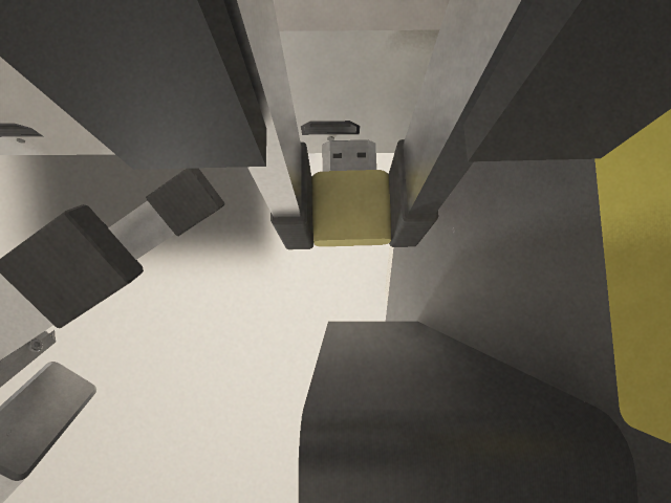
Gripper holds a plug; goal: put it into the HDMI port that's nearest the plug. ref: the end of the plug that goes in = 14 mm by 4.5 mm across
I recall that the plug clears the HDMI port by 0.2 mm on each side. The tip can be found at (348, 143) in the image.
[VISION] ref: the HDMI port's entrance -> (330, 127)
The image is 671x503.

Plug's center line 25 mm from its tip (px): (352, 237)
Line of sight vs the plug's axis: 64°
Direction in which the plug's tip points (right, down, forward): [-0.03, -0.99, 0.17]
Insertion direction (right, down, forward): [0.00, -0.97, 0.23]
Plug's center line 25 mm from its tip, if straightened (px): (349, 235)
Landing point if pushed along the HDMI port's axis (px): (348, 120)
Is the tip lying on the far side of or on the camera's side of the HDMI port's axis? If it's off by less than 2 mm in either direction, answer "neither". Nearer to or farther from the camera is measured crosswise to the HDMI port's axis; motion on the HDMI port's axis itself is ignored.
Camera's side
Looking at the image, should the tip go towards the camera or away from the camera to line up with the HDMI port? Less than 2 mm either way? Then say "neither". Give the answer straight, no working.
Away
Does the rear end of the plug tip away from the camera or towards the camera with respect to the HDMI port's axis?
Away
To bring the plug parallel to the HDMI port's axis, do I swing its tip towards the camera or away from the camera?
Away
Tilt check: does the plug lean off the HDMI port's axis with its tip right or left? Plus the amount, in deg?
Left, 1°
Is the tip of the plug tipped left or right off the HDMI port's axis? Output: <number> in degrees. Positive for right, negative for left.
-1
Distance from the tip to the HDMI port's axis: 6.1 mm
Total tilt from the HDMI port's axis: 4°
